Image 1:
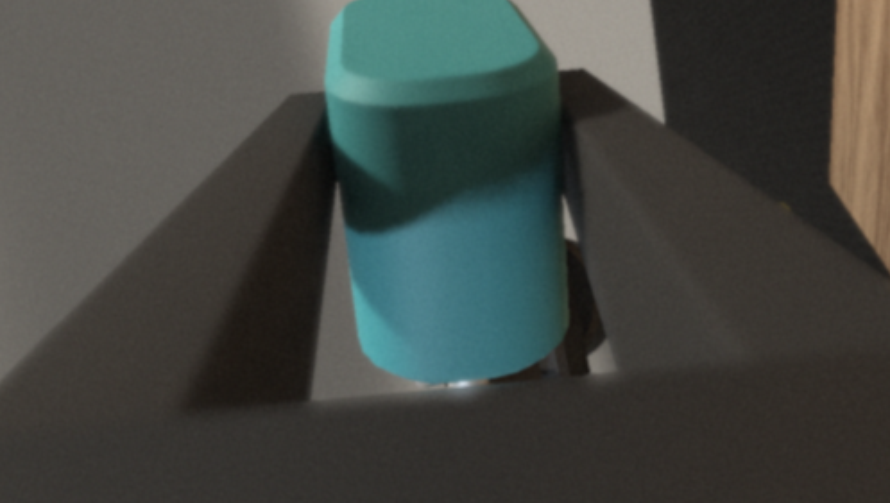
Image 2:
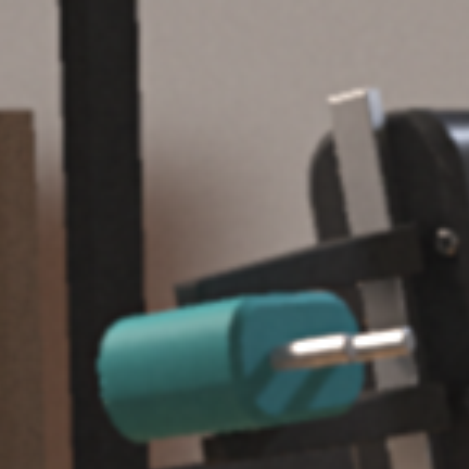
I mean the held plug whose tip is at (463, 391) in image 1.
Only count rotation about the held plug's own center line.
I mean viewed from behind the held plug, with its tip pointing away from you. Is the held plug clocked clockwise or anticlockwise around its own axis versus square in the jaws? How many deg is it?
3.4° anticlockwise
